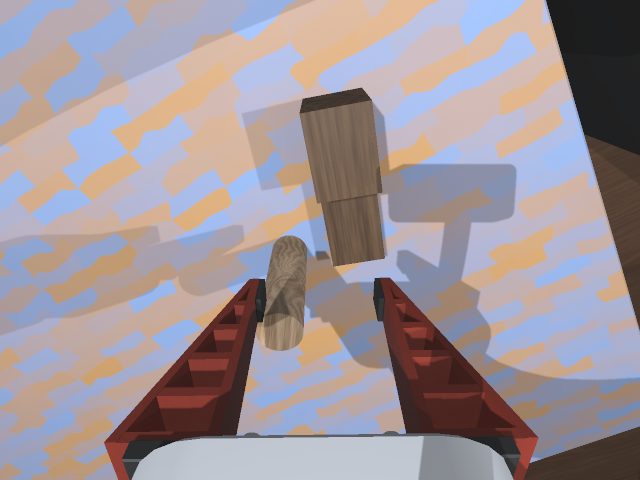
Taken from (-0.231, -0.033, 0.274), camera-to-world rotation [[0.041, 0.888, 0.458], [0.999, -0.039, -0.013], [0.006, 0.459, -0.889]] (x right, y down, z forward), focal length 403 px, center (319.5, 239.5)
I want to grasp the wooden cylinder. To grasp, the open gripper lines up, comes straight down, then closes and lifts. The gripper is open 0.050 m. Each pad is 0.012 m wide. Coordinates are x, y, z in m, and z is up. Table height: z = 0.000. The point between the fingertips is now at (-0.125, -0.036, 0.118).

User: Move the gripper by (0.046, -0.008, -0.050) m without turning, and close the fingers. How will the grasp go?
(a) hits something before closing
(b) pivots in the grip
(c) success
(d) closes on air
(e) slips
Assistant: a

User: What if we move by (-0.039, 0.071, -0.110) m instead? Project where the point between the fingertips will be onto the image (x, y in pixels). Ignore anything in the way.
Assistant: (424, 141)

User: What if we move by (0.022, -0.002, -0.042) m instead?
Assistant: (317, 279)

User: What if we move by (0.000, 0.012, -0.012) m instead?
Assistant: (344, 274)

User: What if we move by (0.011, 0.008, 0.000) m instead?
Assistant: (338, 308)

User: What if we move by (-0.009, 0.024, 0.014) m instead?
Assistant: (376, 288)

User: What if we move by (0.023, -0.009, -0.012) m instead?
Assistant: (304, 313)
